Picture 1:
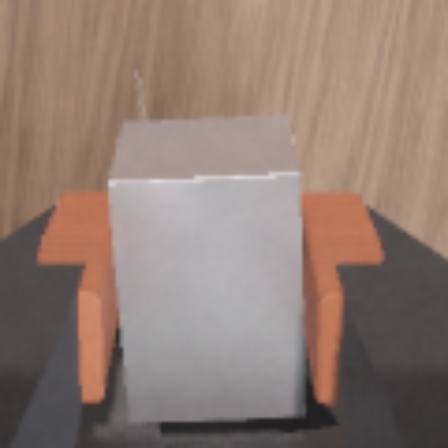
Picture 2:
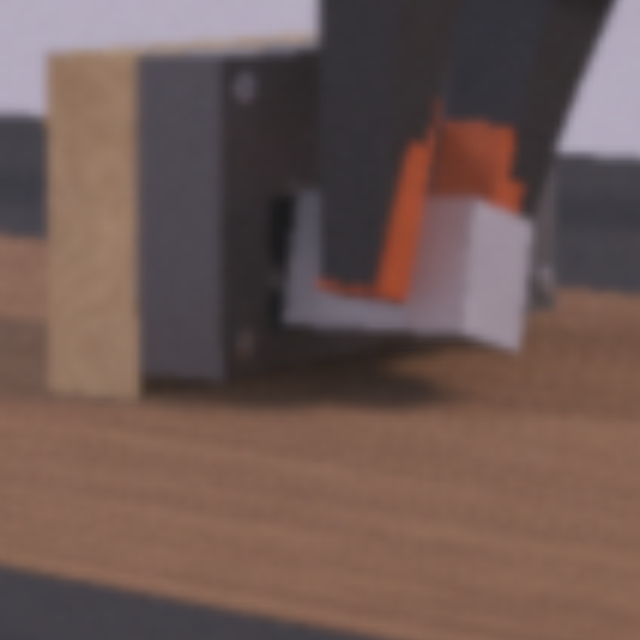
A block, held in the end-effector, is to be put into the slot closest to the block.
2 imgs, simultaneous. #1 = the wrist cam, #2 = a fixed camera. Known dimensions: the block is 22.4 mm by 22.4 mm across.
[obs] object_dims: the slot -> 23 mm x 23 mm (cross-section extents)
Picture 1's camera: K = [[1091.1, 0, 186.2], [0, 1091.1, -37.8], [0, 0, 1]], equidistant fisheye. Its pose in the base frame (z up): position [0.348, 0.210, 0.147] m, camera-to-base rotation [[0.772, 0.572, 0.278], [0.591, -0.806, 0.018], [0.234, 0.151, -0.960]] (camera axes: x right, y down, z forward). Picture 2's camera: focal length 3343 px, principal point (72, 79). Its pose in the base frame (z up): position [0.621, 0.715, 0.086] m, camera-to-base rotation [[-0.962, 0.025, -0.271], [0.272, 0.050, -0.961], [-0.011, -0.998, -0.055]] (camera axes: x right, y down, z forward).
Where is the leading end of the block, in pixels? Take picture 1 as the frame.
(217, 376)
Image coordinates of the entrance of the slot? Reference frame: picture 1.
(231, 393)
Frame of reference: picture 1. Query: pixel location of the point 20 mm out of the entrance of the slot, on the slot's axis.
(235, 263)
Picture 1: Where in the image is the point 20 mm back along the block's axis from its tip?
(209, 246)
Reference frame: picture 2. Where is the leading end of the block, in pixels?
(321, 267)
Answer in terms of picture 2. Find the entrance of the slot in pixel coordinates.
(305, 259)
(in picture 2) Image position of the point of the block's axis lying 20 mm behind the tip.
(423, 273)
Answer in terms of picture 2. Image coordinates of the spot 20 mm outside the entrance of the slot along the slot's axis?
(403, 266)
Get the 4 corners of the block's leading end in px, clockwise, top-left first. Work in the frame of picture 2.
(297, 192), (358, 215), (344, 341), (282, 322)
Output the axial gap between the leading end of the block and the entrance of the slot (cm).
0.22
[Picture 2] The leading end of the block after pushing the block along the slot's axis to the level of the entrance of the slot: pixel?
(310, 267)
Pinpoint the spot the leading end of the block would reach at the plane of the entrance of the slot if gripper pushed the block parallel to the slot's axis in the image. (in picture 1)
(216, 389)
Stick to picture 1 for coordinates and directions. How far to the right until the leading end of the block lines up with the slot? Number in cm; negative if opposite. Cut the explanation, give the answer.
0.20
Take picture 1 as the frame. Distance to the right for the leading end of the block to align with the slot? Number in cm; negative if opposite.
0.20
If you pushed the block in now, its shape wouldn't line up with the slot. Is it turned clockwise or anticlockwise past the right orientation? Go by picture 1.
It's turned clockwise past it.
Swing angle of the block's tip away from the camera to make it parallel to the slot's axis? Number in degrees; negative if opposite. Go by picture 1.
-2
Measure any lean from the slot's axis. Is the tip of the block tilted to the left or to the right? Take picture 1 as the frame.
The tip is tilted to the right.
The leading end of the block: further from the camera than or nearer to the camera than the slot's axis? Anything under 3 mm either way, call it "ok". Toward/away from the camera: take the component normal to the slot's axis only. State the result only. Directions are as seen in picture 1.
ok
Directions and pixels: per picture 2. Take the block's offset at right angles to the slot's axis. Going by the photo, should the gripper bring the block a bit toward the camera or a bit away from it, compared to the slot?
A bit toward the camera, 1.8 mm.
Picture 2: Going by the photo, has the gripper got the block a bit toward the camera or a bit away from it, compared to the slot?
A bit away from the camera, 1.8 mm.
